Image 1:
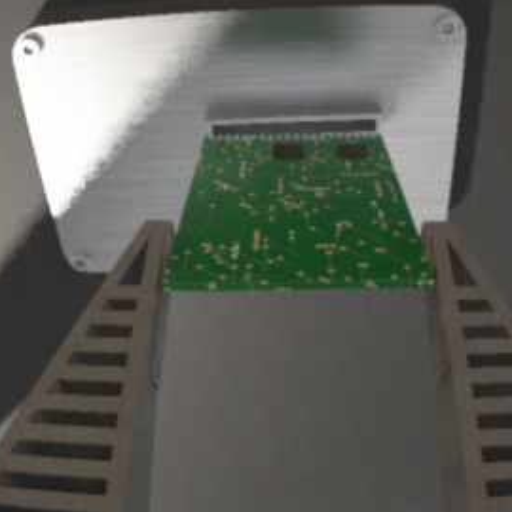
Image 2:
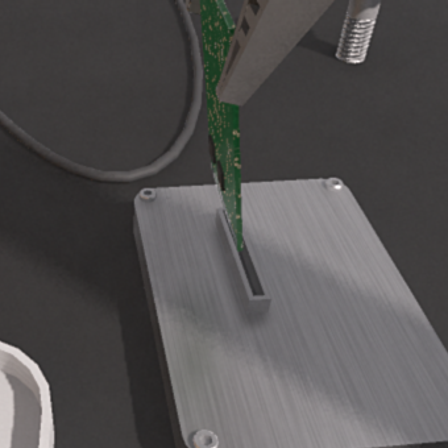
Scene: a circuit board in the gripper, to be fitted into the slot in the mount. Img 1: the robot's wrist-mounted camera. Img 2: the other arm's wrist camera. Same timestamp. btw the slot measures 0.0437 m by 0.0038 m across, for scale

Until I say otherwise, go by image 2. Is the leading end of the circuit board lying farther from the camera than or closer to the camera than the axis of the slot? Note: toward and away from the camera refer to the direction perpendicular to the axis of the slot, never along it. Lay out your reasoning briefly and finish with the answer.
Image 2: leading end at (226, 206), slot at (242, 249)
Image 1: leading end at (293, 136), slot at (294, 128)
Let g be the gap along the axis, d the offset away from image 2's camera, and s the offset to the right in image 2
s ≈ -7.5 mm
In image 2 it looks 12.3 mm out along the axis: 0.77 g + 0.64 d + 0.01 s = 12.3
In image 1 it looks -0.5 mm across the axis (right is positive): 0.93 d - 0.36 s = -0.5
Solving: g = 18.9 mm, d = -3.4 mm
Final answer: Closer
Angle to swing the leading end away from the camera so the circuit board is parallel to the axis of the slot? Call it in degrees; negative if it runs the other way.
-4
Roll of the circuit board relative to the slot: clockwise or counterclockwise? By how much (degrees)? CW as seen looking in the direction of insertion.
1 deg clockwise
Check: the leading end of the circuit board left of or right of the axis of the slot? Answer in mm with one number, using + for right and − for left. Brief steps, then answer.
Leading end at (226, 206), slot at (242, 249)
Gap along the axis ≈ 19.0 mm
Pushed straight in, it lands at (218, 252)
Its miss has a component of 22.7 px left
Scale that way ≈ 3.03 px/mm
Offset = 22.7 / 3.03 = 7.5 mm
Final answer: -7.5
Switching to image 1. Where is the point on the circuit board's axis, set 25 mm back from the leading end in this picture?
(294, 178)
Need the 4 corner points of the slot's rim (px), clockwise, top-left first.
(211, 125), (376, 119), (376, 131), (213, 137)
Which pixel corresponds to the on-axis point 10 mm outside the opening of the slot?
(295, 147)
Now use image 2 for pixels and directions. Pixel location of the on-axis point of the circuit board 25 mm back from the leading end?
(222, 138)
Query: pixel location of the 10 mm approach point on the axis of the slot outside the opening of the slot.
(246, 226)
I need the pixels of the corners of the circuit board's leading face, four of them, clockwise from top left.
(211, 169), (216, 168), (242, 250), (237, 251)
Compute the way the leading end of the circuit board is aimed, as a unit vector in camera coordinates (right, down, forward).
[0.16, 0.67, 0.73]
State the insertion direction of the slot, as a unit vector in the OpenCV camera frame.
[-0.01, 0.70, 0.72]
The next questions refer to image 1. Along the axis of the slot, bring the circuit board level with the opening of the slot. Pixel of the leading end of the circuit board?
(290, 100)
